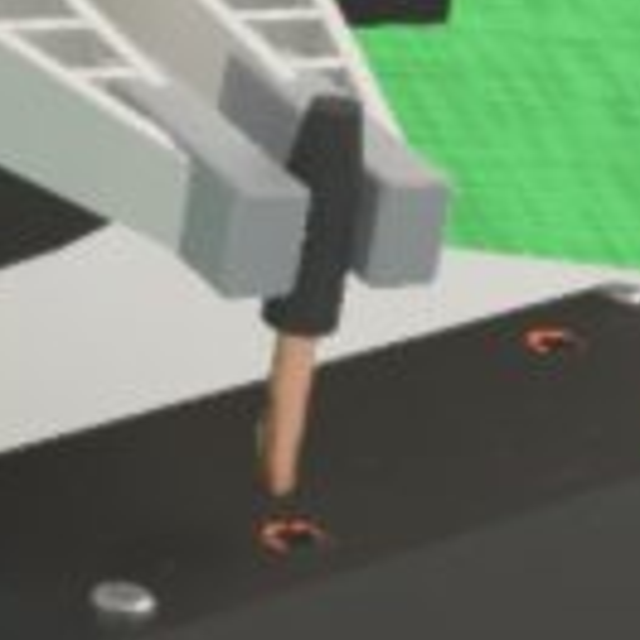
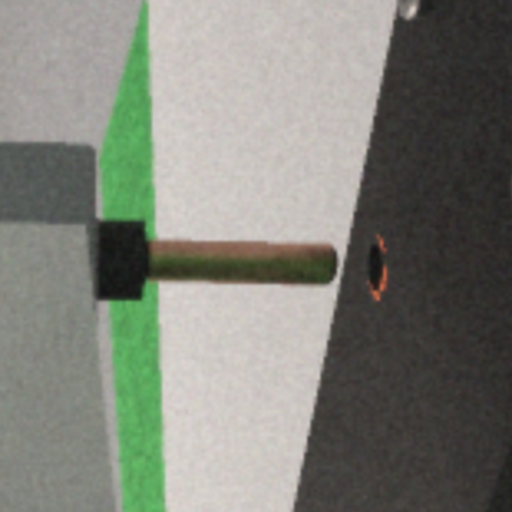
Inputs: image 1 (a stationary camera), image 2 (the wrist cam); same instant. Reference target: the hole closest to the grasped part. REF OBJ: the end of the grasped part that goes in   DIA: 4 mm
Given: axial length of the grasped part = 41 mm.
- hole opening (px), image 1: (297, 537)
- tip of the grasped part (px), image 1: (270, 488)
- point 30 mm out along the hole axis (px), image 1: (330, 247)
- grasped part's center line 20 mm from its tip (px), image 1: (302, 302)
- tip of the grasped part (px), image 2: (334, 264)
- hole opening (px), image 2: (375, 267)
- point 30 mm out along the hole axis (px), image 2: (65, 282)
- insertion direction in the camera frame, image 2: [1.00, -0.05, 0.01]
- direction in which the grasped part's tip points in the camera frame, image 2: [1.00, 0.03, -0.04]
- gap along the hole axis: 4.9 mm
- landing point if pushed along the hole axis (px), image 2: (385, 262)
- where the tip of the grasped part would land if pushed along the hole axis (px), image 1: (265, 535)

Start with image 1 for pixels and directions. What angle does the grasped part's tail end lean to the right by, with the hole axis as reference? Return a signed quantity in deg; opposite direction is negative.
+3.0

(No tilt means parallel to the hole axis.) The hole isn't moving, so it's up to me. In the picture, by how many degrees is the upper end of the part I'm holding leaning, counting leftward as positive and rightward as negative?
-3.0°

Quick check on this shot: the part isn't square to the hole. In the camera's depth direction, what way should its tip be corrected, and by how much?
Toward the camera, 4.2°

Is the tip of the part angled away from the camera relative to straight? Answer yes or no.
yes

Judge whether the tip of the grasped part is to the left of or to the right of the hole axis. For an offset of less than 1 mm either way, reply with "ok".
left

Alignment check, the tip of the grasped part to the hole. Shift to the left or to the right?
right

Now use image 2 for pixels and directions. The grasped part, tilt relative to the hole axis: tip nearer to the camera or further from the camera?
nearer

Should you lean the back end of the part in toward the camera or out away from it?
toward
